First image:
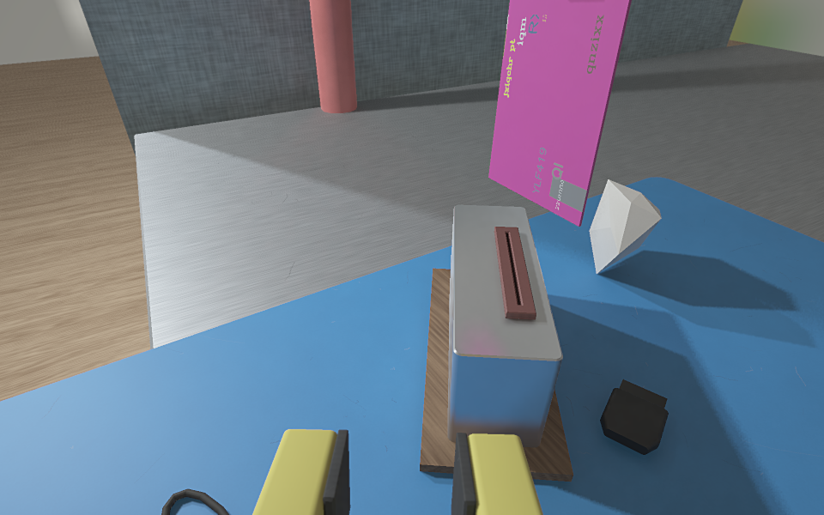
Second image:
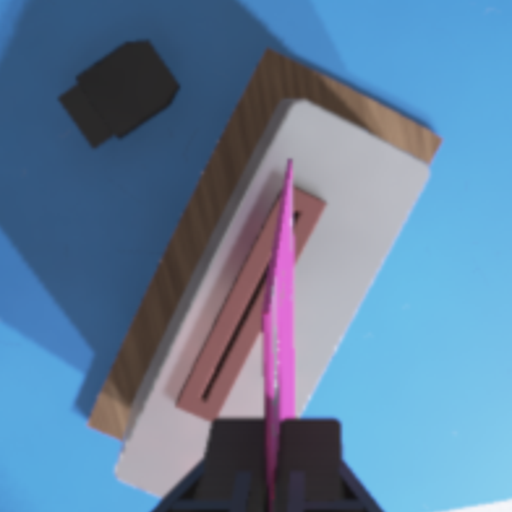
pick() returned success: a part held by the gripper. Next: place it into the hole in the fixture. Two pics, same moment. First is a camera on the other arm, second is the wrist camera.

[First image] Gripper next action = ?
Tilt the part's tail end 9° toward the camera, pivoting on its tip. Turn it 28° clockwise, as seen from its tail end. Move the part 2.2 mm left and 15.9 mm away from the camera. Then push it straight in.
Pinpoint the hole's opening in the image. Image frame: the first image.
(513, 264)
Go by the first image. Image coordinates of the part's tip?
(528, 199)
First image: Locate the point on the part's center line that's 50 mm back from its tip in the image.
(553, 49)
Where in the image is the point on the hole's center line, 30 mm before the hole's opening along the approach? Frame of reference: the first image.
(522, 204)
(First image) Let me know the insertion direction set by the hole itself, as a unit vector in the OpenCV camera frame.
[0.00, 0.82, 0.57]
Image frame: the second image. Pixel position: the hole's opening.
(248, 307)
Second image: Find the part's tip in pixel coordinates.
(291, 287)
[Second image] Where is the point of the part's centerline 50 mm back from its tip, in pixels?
(282, 394)
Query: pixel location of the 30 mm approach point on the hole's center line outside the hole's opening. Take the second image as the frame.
(251, 339)
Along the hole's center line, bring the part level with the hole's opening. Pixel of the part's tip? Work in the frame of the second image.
(279, 252)
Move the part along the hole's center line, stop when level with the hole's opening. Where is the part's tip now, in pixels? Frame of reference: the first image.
(514, 286)
